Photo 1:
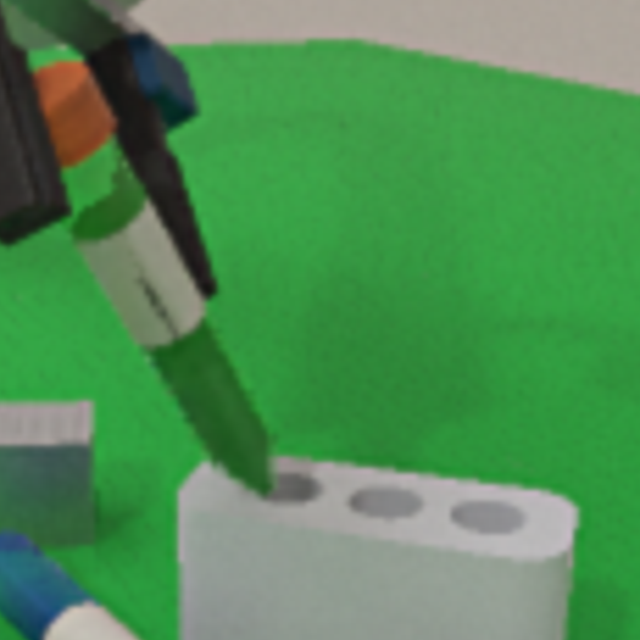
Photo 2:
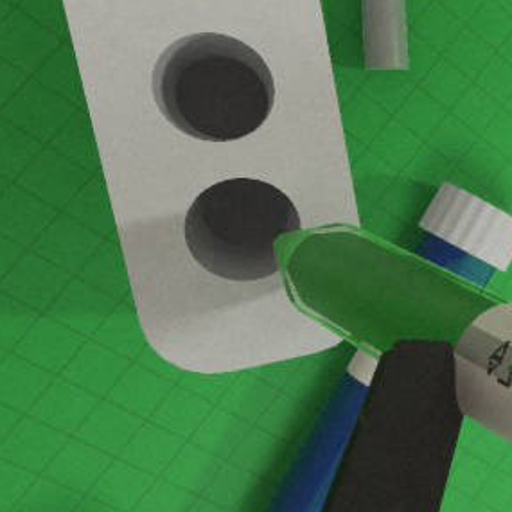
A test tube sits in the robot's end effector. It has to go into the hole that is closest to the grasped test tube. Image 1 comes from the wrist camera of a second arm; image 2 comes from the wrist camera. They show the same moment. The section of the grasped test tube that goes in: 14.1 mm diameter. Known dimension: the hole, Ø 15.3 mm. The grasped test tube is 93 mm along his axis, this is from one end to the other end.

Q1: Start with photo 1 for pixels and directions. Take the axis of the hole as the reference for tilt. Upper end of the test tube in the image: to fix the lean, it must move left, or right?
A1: right

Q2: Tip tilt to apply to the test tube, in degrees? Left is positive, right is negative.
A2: +22.3°

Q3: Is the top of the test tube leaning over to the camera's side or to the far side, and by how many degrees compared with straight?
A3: To the camera's side, 19.9 degrees.

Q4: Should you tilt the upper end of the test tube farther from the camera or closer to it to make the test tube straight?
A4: farther

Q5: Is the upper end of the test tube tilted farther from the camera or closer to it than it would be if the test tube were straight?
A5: closer

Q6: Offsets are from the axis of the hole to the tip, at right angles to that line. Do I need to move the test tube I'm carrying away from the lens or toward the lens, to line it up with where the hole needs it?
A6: I need to move it away from the lens.

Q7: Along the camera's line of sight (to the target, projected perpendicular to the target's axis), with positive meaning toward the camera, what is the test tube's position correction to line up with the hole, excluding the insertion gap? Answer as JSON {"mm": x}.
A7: {"mm": -3.7}

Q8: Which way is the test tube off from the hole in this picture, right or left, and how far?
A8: Left, 4.2 mm

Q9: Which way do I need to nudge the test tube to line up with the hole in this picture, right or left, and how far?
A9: Right, 4.2 mm

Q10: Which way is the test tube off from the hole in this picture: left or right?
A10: left
